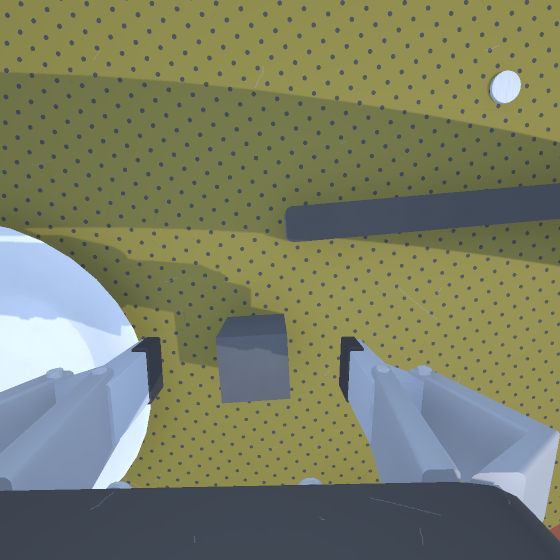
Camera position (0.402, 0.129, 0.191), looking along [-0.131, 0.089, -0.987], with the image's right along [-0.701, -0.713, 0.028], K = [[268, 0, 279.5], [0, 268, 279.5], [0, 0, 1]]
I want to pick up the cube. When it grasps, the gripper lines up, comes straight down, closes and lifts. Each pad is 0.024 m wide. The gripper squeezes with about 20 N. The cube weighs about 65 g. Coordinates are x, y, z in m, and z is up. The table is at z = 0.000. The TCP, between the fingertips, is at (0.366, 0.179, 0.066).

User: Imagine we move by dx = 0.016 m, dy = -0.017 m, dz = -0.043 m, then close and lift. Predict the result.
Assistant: The fingers miss it, and close on air.

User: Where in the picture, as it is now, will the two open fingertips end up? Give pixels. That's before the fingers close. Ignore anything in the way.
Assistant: (188, 296) and (325, 296)
